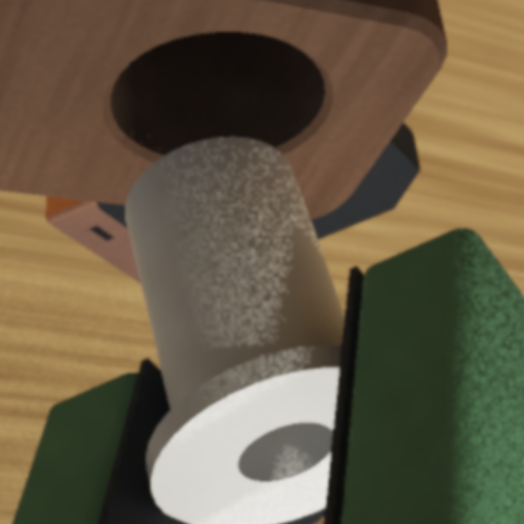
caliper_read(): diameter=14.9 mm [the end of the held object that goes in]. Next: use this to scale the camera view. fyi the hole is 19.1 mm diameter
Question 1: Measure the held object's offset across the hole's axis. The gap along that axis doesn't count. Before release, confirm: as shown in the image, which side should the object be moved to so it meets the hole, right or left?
Right
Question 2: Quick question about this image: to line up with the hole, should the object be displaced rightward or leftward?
It should be displaced rightward.
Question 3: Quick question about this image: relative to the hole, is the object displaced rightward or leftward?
It's displaced leftward.
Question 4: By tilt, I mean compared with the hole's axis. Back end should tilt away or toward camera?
away
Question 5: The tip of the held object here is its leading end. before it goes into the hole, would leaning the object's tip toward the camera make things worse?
no
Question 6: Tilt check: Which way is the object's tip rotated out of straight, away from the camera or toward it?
The tip is rotated 8° away from the camera.
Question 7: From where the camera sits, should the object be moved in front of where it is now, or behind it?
in front
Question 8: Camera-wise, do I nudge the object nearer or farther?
nearer
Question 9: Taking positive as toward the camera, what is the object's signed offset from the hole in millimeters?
-2.2 mm
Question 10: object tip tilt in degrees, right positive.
-9
